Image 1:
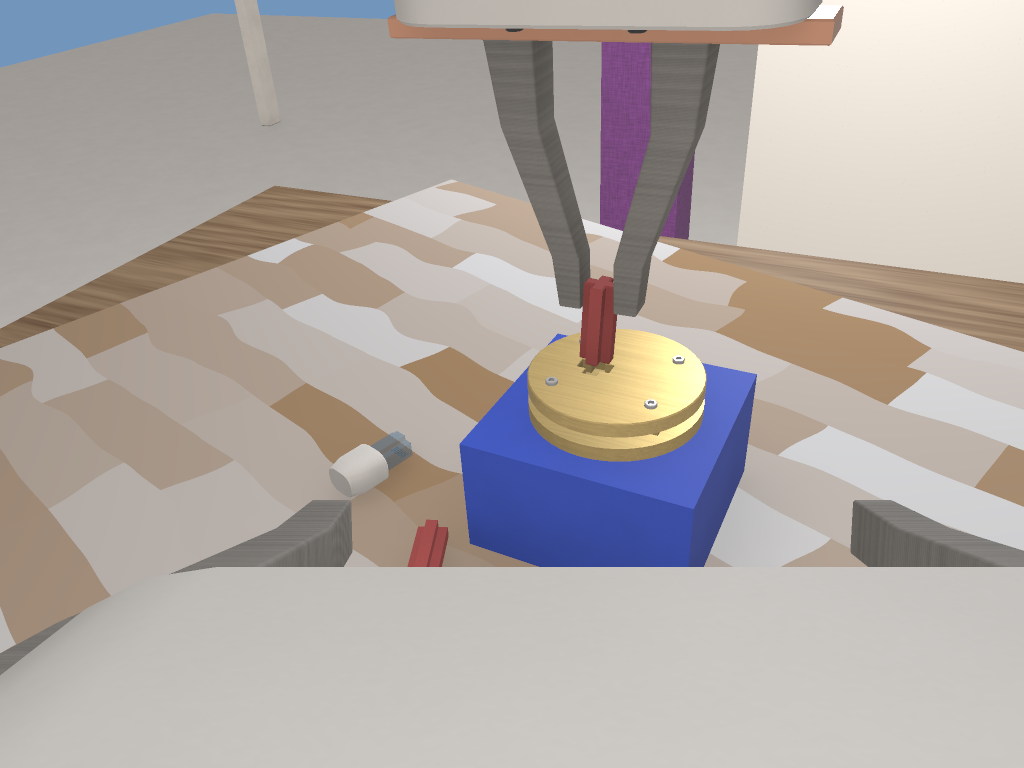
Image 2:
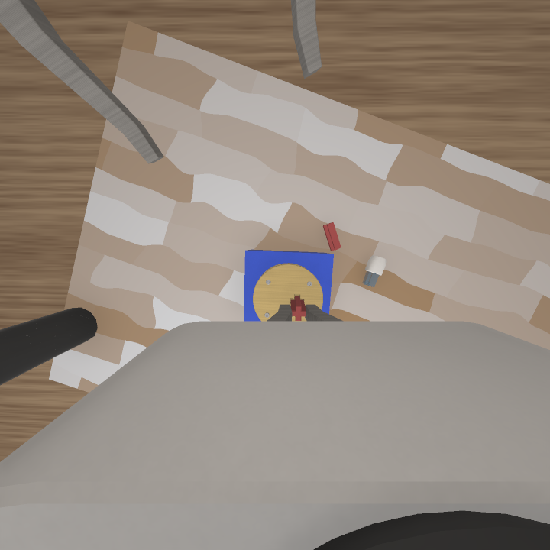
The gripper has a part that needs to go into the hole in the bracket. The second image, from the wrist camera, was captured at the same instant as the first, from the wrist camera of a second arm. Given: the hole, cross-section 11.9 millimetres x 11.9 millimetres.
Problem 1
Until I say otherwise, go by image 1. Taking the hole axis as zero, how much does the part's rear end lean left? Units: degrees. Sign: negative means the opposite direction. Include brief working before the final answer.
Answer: Tip at (596, 358)
20 mm back along its center line: (600, 307)
If it were straight, that would be at (596, 307)
The difference has a component of 3.5 px right
At about 2.99 px/mm, that's 3.5 / 2.99 = 1.2 mm
Its rear end leans asin(1.2 / 20) = 3° that way, so its tip points left
Answer: -3
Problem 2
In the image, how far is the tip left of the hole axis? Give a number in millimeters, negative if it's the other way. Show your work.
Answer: Tip at (596, 358), hole at (595, 365)
Gap along the axis ≈ 3.0 mm
Pushed straight in, it lands at (596, 365)
Its miss has a component of 0.8 px right
Scale that way ≈ 2.86 px/mm
Offset = 0.8 / 2.86 = 0.3 mm
Answer: -0.3
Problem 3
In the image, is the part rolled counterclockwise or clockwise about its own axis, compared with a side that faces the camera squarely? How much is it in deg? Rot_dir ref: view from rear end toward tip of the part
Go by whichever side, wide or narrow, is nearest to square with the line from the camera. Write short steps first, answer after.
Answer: Across its tip, its midline runs from (582, 355) to (609, 361)
Square to the camera, that would run from (582, 357) to (610, 359)
So it's rolled about 17° clockwise
Answer: 17° clockwise
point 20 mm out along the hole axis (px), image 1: (595, 315)
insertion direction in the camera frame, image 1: [0.05, 0.84, 0.55]
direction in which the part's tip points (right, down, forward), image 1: [-0.01, 0.84, 0.55]
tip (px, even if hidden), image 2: (297, 302)
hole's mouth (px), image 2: (297, 301)
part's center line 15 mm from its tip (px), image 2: (297, 307)
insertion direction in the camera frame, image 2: [0.02, -0.14, 0.99]
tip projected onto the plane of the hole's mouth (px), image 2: (296, 301)
